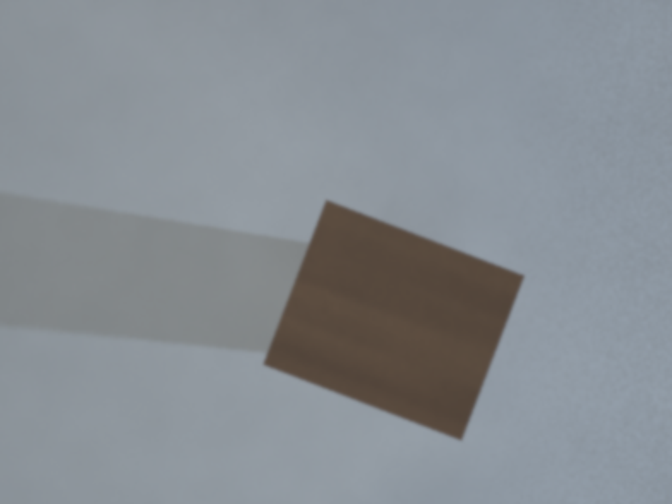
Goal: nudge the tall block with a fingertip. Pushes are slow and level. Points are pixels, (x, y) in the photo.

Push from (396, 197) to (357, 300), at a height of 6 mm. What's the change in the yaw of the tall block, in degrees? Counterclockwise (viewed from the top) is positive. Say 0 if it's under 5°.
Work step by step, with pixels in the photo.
In the photo, it goes mostly down.
The center of mass is at (389, 312).
The push's line passes left of the center of mass.
Pushing down, left of the center of mass, turns it counterclockwise.
Answer: 25
